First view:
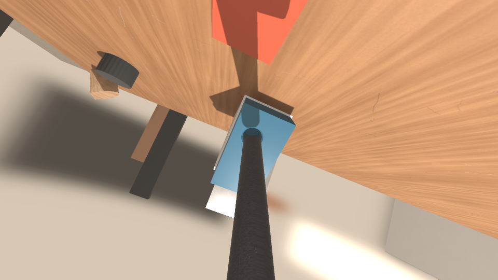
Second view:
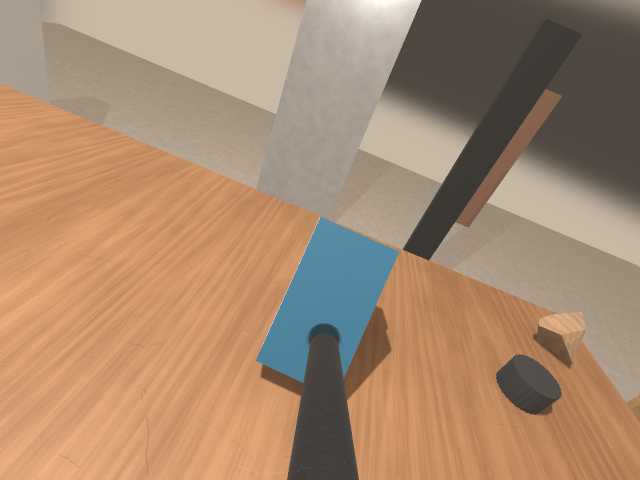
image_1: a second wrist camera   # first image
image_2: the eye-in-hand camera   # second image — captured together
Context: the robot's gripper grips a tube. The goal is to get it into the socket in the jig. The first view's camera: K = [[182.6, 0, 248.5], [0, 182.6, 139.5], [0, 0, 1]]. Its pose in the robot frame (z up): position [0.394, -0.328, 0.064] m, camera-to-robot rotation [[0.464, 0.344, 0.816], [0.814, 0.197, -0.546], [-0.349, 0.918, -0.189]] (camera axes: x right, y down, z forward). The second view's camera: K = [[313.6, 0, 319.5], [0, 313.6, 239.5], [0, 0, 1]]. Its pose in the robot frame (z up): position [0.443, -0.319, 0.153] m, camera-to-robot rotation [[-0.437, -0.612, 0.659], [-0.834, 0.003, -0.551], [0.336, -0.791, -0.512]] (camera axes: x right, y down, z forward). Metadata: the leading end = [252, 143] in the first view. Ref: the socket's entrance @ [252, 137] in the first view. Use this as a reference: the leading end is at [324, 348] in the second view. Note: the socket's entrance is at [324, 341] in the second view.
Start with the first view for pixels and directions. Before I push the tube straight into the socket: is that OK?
Yes. It's lined up and straight, so guide it straight in.
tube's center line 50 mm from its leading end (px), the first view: [251, 185]
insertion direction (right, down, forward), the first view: [0.02, -0.39, 0.92]
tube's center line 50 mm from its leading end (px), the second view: [323, 397]
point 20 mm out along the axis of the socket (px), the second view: [324, 353]
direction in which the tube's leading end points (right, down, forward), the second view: [0.02, 0.05, 1.00]
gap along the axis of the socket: 12.1 mm
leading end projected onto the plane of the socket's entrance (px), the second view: [324, 340]
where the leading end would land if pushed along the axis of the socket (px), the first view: [252, 137]
